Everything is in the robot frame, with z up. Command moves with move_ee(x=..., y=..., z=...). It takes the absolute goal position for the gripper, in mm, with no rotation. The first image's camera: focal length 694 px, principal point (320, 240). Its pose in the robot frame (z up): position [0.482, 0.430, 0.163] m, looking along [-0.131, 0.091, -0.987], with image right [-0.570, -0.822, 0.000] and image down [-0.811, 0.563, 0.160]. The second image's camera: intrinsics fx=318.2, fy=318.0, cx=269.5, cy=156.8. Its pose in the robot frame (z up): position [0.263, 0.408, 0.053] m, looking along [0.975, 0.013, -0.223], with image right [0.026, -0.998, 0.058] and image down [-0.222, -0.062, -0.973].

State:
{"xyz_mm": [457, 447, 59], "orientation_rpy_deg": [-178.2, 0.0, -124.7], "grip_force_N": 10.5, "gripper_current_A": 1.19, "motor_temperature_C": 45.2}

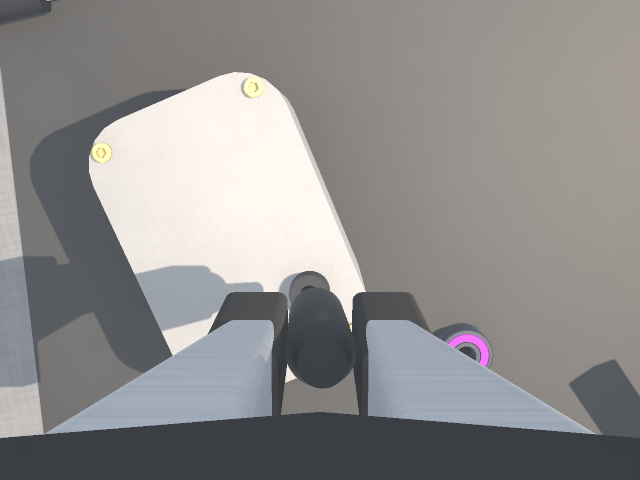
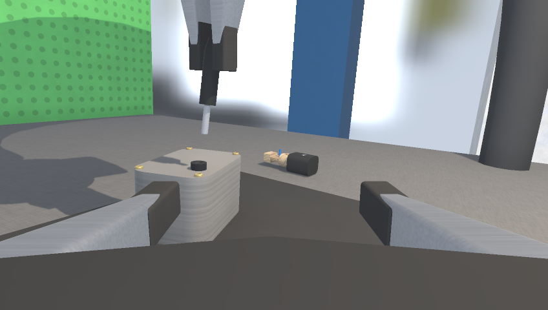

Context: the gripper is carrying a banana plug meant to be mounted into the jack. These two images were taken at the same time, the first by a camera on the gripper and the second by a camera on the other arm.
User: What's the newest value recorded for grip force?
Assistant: 10.5 N
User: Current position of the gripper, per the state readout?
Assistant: [457, 447, 59]
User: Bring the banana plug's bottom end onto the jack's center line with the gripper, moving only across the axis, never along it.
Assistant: move_ee(x=455, y=450, z=59)
